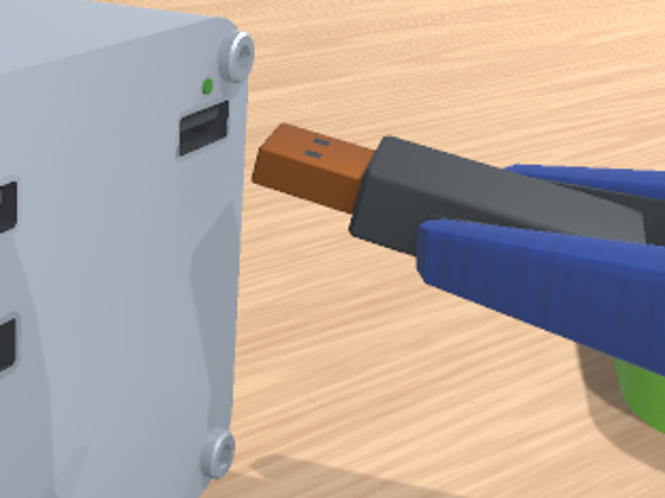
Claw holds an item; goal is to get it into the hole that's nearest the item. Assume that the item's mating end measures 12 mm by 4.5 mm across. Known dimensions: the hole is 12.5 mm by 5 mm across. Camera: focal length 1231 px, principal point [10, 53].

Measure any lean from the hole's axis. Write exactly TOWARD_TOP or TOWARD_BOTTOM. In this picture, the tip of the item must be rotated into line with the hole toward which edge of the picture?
TOWARD_BOTTOM
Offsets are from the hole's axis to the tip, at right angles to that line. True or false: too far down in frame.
True
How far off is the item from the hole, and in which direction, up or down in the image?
1 mm down
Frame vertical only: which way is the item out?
Toward the bottom
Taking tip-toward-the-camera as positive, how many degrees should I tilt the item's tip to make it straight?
-16.3 degrees
